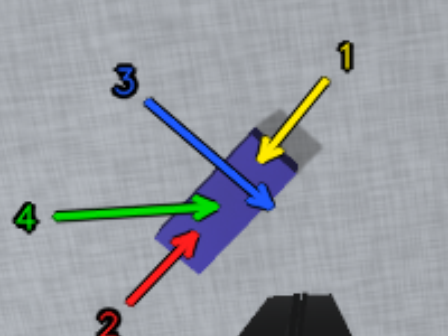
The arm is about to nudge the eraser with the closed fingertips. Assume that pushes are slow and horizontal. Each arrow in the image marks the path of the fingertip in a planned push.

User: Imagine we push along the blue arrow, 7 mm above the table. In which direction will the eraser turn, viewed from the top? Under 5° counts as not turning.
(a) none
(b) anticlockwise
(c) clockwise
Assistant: c
